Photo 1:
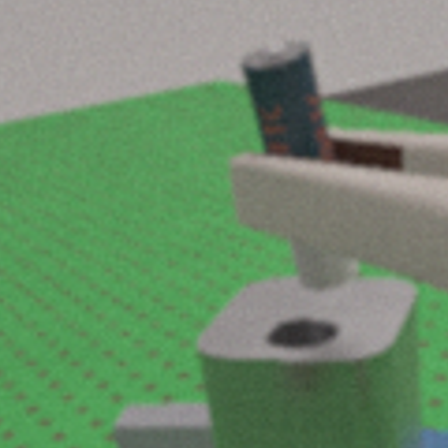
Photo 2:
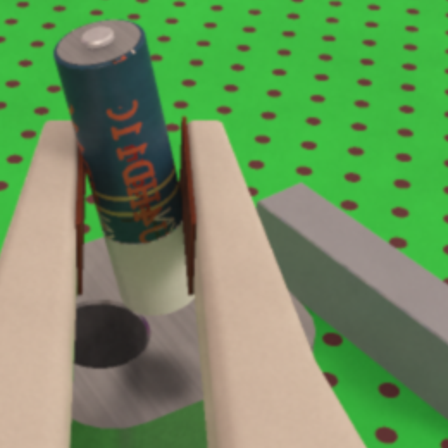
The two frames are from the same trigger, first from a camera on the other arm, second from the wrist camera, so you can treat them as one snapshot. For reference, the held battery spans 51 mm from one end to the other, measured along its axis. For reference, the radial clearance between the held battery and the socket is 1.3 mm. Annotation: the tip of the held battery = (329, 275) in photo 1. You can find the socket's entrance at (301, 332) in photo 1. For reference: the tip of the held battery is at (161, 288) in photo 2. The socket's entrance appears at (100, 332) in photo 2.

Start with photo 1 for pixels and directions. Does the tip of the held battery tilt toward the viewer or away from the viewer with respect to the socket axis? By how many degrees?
away, 9 degrees

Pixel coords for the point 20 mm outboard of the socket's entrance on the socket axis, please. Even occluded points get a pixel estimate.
(292, 248)

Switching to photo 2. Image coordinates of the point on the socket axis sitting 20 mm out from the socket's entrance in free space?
(99, 244)

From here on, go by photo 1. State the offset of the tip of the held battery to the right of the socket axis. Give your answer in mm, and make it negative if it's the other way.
7.7

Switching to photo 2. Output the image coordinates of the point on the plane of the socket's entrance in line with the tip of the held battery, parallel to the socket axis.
(159, 333)

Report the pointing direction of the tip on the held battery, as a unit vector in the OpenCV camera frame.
[0.21, 0.82, 0.54]

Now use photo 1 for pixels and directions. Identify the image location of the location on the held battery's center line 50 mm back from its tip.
(274, 53)

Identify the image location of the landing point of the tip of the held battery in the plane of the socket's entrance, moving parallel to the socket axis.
(333, 317)

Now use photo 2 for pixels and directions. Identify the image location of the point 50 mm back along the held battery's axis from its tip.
(98, 41)

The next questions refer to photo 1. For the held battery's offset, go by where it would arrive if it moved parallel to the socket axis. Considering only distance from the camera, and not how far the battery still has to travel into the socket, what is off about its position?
It is too far from the camera

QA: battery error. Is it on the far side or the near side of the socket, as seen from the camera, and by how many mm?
Far side, 7.3 mm

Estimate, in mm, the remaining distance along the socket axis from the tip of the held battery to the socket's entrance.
10.4 mm

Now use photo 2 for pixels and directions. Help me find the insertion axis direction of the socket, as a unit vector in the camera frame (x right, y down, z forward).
[0.00, 0.84, 0.54]

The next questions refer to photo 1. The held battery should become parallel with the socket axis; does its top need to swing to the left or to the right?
right

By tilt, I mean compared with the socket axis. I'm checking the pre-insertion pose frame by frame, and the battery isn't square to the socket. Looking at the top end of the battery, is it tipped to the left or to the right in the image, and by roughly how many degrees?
To the left, about 8°
